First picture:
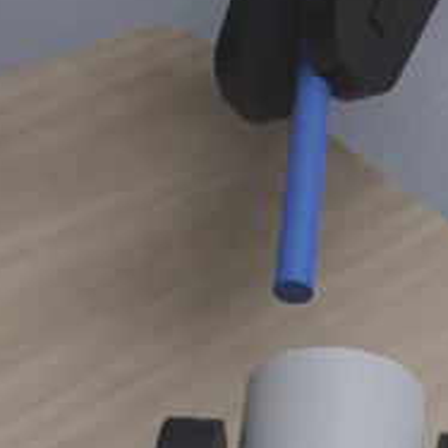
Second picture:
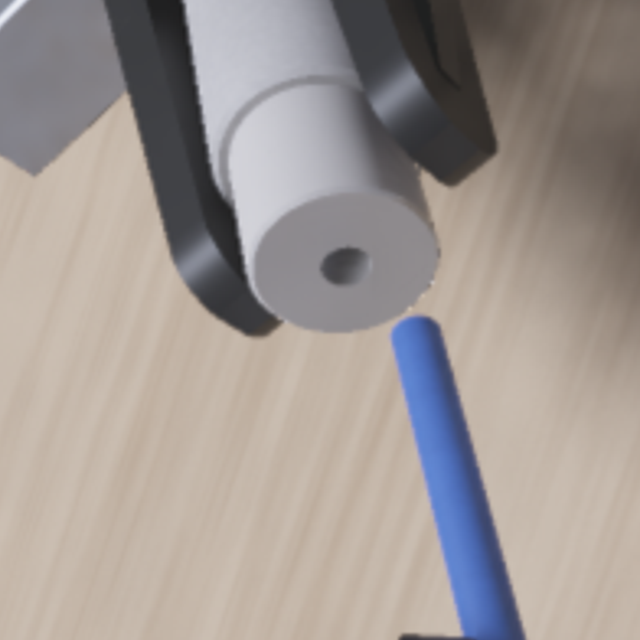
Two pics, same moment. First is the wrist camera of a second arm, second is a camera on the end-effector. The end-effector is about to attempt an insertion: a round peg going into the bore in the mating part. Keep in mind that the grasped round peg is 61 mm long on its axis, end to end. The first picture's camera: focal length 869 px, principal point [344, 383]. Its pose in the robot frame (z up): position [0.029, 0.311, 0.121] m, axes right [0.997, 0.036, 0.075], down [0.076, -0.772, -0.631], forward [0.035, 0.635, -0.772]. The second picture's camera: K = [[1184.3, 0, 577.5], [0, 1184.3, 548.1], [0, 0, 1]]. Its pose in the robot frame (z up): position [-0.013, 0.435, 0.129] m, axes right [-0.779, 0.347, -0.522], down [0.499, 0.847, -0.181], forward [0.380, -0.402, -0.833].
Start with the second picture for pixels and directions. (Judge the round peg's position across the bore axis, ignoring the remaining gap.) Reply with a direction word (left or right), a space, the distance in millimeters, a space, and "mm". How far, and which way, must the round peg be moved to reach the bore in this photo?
left 4.3 mm

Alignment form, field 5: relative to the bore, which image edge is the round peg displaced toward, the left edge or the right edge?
Right edge

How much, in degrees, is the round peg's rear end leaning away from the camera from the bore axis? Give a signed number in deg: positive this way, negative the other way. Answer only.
-1

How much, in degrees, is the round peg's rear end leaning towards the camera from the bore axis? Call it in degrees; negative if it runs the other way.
1

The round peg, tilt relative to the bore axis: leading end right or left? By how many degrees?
Right, 1°

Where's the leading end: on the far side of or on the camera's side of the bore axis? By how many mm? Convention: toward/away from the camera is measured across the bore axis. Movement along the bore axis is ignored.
Camera's side, 2.4 mm

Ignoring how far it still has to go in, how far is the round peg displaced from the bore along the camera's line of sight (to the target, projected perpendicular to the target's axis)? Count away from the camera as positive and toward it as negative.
-2.4 mm

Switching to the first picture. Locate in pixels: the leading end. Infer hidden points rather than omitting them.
[293, 292]

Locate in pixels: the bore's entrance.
[334, 393]

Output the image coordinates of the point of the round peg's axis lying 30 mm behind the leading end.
[313, 92]

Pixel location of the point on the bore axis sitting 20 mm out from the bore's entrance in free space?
[344, 234]

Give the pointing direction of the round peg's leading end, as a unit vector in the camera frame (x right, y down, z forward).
[-0.05, 0.86, -0.50]

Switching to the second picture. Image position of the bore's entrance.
[346, 267]

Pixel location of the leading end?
[416, 334]

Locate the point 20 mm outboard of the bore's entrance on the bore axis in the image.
[387, 437]

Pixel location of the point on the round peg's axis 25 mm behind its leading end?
[480, 582]

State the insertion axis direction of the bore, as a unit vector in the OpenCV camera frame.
[-0.27, -0.81, 0.52]

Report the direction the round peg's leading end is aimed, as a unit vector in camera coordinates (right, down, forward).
[-0.26, -0.81, 0.53]

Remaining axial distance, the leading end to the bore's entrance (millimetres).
12.0 mm

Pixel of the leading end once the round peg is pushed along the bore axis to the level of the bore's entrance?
[389, 236]

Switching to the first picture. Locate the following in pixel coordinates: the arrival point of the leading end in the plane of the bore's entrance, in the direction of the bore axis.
[283, 392]

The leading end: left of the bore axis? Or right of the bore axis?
Left

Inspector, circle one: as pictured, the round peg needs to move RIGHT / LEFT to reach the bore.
Right
